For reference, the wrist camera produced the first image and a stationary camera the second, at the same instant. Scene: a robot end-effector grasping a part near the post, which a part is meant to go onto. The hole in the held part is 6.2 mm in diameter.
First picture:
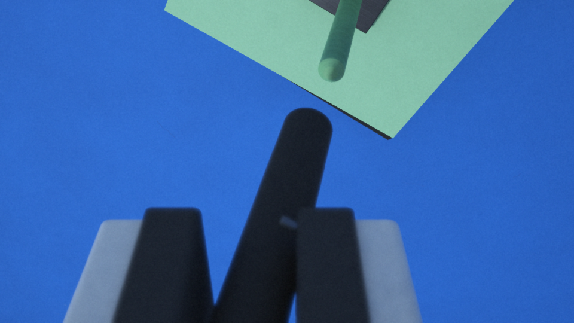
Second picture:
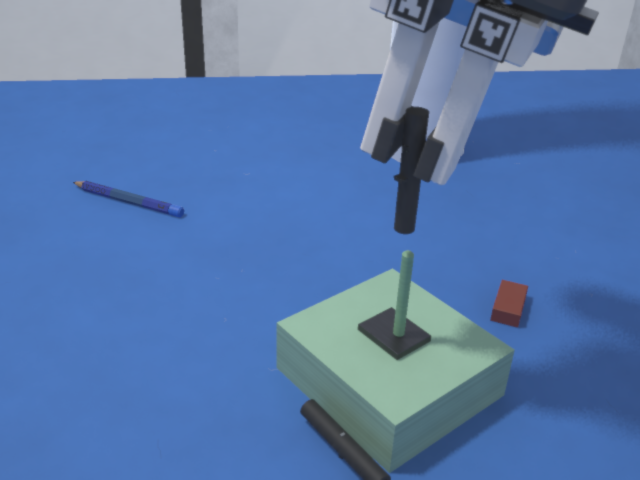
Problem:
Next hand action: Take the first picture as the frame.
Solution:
Shift the part 1.2 mm right and 4.6 mm towards the camera. Then slide it straight on.
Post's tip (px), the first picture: [330, 73]
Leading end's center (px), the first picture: [308, 127]
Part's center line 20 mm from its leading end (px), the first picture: [287, 196]
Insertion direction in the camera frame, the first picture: [0.21, -0.62, 0.76]
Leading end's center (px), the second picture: [404, 229]
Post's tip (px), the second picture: [408, 252]
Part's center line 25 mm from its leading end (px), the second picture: [409, 181]
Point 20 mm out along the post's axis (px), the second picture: [412, 215]
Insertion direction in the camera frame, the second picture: [-0.03, 0.84, 0.54]
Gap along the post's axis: 14.5 mm
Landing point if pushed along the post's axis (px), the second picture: [401, 255]
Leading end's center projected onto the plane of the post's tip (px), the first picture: [319, 89]
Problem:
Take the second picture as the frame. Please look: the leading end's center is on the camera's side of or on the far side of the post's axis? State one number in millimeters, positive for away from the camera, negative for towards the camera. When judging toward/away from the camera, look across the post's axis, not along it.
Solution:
-3.6
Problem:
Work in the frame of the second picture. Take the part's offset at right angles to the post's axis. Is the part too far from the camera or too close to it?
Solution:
Too close to the camera, by 3.6 mm.
